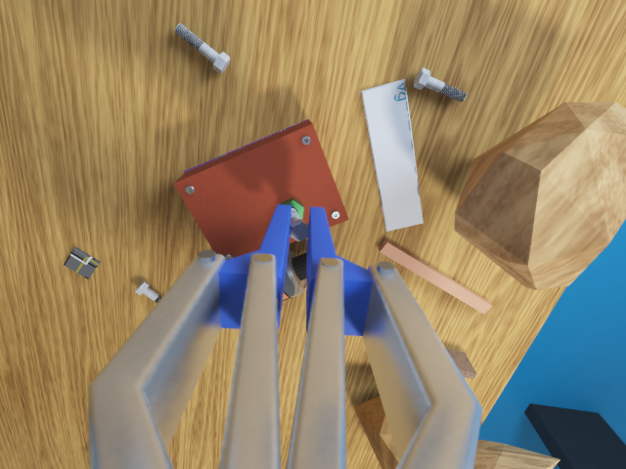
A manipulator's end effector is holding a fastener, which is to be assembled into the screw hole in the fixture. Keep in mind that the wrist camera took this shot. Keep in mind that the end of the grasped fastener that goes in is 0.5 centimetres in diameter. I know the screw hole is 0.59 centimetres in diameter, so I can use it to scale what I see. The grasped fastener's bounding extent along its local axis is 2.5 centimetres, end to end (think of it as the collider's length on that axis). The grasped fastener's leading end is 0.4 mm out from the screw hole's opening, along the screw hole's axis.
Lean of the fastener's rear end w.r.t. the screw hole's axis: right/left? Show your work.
Tip at x=291, y=212
20 mm back along its center line: x=298, y=227
If it were straight, that would be at x=293, y=228
The difference has a component of 4.7 px right
At about 2.35 px/mm, that's 4.7 / 2.35 = 2.0 mm
Its rear end leans asin(2.0 / 20) = 6° that way, so its tip points left
=> Right
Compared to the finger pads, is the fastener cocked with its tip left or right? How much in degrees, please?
10 degrees left
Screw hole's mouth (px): x=291, y=212
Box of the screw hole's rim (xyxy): [285, 207, 297, 218]
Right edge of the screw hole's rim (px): x=297, y=212
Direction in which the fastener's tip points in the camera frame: [-0.18, -0.37, 0.91]
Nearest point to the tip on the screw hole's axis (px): x=291, y=213
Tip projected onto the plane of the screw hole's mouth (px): x=291, y=212
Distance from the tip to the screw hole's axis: 0.2 mm
